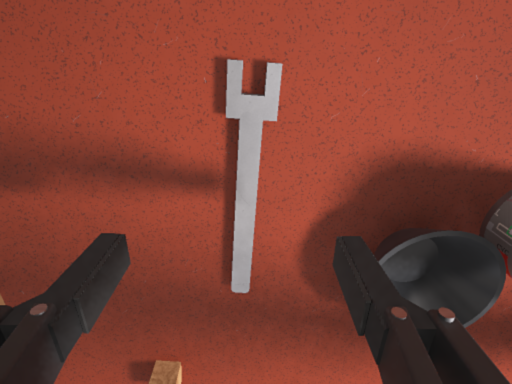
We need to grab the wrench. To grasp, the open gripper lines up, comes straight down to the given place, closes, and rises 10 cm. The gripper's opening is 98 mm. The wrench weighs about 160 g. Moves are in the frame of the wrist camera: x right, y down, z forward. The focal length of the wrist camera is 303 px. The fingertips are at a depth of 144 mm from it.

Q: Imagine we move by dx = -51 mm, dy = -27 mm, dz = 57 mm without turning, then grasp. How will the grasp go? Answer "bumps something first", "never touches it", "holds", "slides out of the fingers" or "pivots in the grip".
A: bumps something first

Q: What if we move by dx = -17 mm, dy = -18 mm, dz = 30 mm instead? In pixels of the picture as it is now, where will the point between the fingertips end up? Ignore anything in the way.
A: (206, 207)

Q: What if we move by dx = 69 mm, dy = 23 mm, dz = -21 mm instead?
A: (395, 315)

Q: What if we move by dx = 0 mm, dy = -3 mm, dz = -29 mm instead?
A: (225, 255)

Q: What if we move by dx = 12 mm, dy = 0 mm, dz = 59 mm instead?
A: (255, 232)

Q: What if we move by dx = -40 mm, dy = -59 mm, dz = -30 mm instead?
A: (118, 109)

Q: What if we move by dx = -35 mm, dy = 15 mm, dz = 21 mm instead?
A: (171, 269)

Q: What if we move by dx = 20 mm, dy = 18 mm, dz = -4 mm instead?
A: (275, 290)

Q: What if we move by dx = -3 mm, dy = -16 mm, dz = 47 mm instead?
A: (233, 209)
